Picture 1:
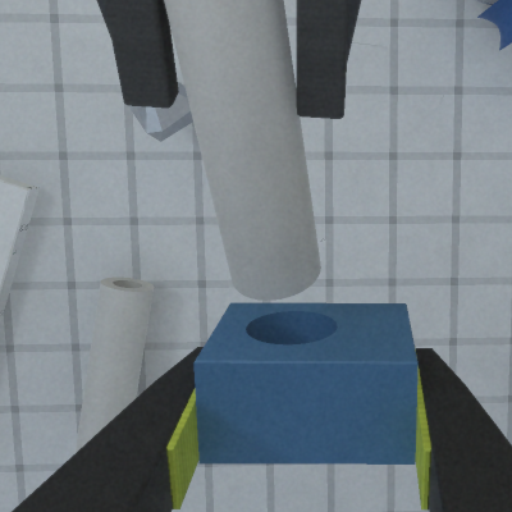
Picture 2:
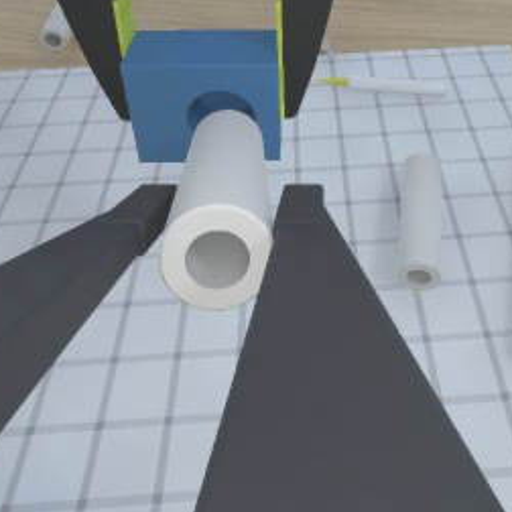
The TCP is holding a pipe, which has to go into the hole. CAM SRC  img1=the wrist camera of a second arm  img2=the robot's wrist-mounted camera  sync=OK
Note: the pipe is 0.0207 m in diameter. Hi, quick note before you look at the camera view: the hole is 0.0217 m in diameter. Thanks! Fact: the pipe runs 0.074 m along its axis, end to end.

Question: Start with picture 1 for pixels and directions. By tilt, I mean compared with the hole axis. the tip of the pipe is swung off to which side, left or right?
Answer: right

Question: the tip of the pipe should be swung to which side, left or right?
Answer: left

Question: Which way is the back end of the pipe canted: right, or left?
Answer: It's canted left.

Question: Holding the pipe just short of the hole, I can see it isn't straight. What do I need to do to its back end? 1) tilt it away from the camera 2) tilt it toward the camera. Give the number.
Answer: 1

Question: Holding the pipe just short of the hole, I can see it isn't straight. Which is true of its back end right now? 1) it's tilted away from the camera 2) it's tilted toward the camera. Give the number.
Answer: 2

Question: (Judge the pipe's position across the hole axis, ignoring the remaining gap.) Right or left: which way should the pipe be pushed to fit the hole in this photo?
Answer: It should be pushed to the right.

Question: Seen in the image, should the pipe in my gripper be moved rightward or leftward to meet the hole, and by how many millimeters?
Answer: Rightward, 3.4 mm

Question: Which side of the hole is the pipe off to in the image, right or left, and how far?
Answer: Left, 3.4 mm
